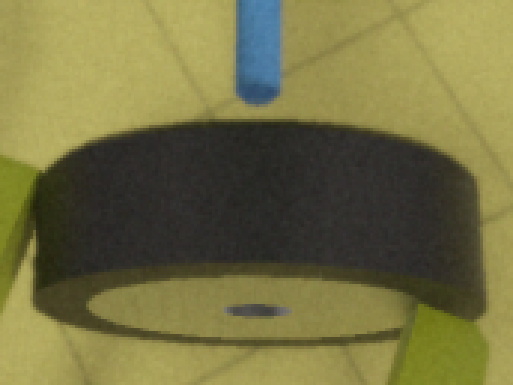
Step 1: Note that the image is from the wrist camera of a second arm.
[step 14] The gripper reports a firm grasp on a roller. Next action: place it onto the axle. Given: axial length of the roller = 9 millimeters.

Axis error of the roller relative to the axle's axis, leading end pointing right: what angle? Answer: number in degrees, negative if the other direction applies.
-1.1

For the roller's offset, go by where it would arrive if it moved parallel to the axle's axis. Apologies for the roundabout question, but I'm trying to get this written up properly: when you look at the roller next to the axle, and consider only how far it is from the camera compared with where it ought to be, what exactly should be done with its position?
Move it farther from the camera

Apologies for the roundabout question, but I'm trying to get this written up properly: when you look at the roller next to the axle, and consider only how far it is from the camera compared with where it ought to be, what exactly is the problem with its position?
It's too close to the camera

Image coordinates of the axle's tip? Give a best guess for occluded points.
(257,102)

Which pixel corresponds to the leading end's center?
(256,182)

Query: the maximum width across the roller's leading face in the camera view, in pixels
438 px

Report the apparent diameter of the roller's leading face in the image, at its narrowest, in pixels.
118 px

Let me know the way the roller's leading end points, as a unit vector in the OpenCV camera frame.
[0.02, -0.90, 0.43]

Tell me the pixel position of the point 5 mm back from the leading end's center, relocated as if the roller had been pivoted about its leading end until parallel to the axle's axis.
(255,250)

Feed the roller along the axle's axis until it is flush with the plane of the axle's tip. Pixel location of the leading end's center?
(258,95)
